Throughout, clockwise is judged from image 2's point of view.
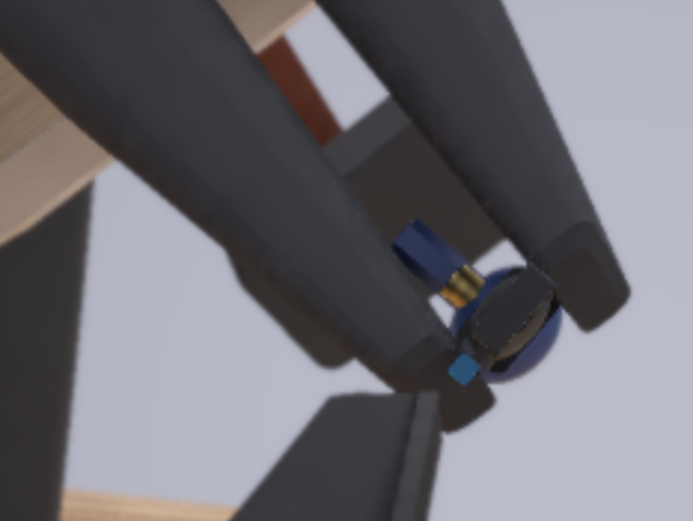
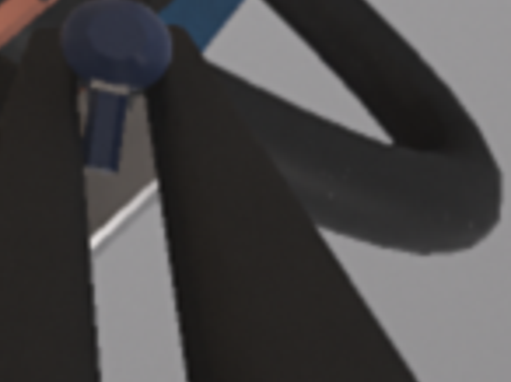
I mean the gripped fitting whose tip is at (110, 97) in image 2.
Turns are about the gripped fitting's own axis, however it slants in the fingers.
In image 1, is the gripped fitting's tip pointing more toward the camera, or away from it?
toward
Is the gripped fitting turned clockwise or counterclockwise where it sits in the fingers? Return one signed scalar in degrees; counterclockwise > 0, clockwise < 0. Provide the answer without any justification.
-12
